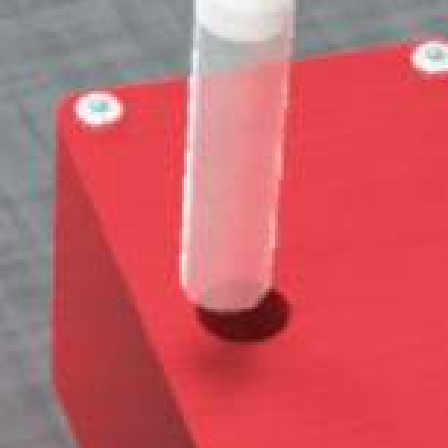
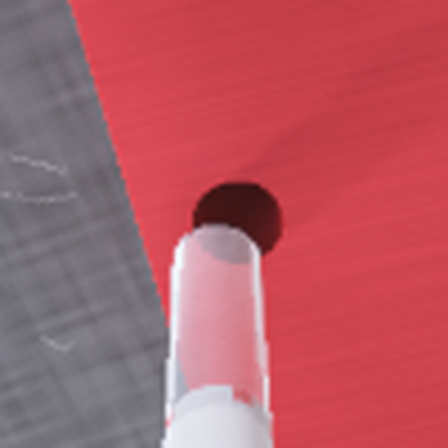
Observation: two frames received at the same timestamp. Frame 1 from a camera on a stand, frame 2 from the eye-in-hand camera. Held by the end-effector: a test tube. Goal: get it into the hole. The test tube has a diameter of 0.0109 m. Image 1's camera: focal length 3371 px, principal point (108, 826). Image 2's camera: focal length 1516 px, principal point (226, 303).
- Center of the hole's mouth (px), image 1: (243, 311)
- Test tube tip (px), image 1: (225, 284)
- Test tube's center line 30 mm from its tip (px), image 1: (239, 82)
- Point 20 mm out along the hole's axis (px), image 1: (253, 181)
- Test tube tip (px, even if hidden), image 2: (217, 260)
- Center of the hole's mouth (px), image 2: (237, 222)
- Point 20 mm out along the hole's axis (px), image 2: (240, 294)
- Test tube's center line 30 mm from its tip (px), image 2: (218, 383)
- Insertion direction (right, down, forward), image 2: [-0.01, -0.47, 0.88]
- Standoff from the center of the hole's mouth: 6 mm
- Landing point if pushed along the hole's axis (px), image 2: (216, 239)
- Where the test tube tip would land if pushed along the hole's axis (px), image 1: (222, 324)
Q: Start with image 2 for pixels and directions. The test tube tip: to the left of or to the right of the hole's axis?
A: Left
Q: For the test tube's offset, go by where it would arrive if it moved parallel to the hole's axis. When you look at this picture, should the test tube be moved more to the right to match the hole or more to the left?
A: right
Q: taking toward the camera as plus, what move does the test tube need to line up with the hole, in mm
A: +2 mm
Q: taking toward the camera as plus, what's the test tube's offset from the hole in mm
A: -2 mm
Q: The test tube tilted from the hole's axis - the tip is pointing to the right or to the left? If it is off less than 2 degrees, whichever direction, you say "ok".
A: ok
